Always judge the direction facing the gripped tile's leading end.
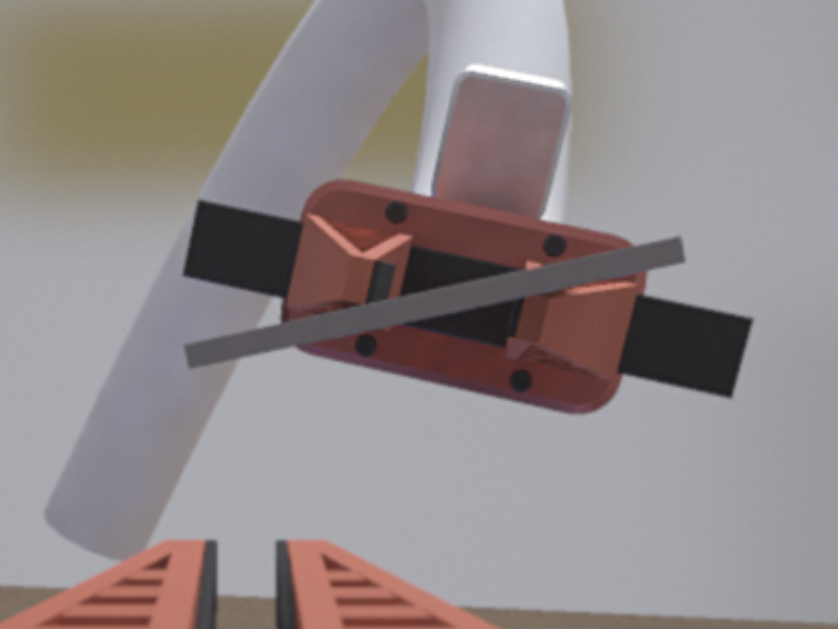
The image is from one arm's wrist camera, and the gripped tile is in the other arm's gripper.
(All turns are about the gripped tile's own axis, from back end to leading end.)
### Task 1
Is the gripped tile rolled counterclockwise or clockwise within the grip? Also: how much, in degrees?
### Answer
counterclockwise, 25 deg
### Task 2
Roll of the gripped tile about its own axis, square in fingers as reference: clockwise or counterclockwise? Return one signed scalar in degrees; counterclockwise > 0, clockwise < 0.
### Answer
25
